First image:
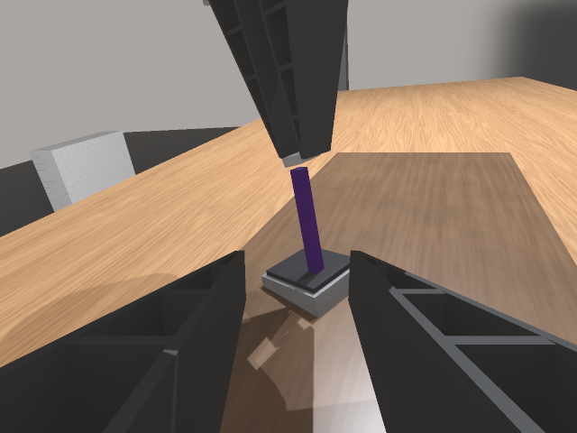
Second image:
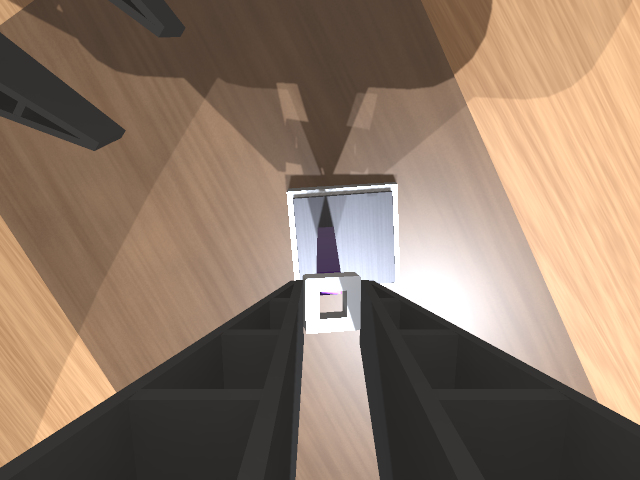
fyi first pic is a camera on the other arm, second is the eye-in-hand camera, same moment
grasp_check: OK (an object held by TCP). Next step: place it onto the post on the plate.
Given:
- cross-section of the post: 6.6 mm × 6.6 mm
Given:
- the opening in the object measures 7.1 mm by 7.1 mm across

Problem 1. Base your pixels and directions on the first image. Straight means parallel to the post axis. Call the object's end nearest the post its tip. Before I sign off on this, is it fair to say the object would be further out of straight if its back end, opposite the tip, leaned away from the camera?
Yes

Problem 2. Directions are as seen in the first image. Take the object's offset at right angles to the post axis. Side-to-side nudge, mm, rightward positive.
-2.7 mm

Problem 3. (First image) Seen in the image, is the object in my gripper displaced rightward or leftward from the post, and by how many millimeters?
Rightward, 2.7 mm

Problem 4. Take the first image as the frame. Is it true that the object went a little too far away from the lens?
Yes

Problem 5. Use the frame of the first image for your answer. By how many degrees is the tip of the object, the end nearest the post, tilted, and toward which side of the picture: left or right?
10° to the right

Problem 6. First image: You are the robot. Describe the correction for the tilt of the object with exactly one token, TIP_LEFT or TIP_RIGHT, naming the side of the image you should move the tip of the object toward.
TIP_LEFT
